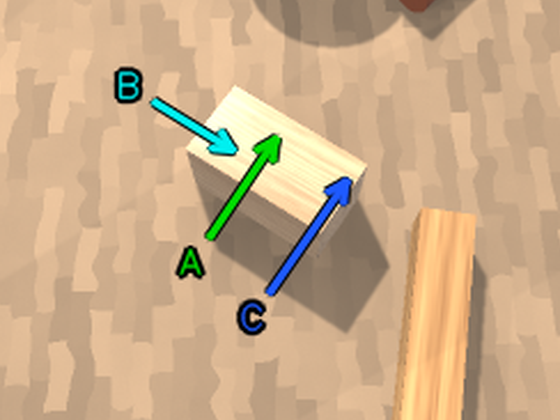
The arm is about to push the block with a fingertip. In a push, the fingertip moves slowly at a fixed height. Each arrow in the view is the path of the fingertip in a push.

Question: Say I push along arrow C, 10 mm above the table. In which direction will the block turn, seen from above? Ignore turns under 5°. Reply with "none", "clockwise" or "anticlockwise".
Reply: anticlockwise

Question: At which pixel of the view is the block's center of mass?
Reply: [276, 174]
